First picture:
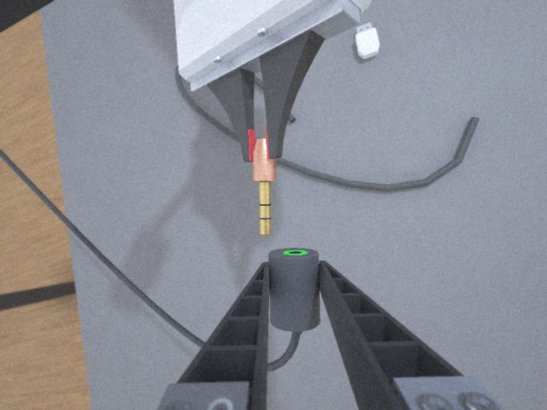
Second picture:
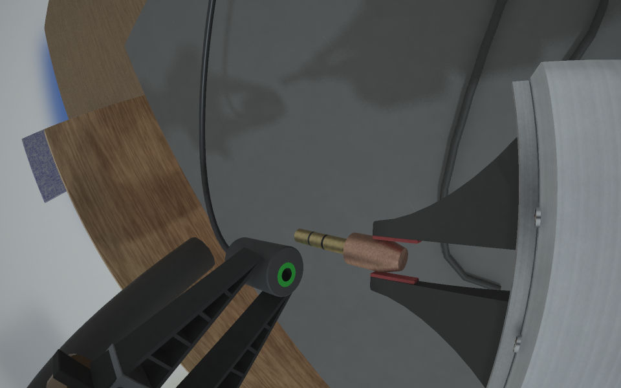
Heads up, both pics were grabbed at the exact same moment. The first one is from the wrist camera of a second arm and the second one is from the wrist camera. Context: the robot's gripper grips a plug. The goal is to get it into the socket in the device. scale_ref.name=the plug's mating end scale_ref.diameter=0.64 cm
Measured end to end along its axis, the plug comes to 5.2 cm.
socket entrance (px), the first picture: (295,252)
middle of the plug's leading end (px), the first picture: (265,235)
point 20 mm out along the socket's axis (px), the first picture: (294,212)
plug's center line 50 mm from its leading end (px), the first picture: (264,142)
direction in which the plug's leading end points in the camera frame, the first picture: [0.01, 0.99, 0.10]
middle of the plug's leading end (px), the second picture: (297,235)
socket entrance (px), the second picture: (286,274)
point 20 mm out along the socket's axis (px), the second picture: (319,283)
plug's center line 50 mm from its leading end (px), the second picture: (399,258)
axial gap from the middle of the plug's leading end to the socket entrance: 7.4 mm
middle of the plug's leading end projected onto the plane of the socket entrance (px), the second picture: (286,233)
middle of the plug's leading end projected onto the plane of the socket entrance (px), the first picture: (265,248)
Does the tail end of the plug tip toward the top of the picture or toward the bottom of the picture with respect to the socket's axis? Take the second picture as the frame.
down
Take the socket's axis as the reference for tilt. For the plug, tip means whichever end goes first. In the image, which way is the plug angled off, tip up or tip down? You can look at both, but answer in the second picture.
Tip up
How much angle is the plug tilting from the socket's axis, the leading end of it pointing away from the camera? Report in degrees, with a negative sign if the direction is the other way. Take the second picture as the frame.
1.1
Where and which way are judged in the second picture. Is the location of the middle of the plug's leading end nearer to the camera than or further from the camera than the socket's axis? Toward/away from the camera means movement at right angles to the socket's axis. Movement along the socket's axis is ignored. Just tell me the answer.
nearer
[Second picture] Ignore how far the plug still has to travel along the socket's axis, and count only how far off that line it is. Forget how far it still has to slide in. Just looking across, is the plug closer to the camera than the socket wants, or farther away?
closer
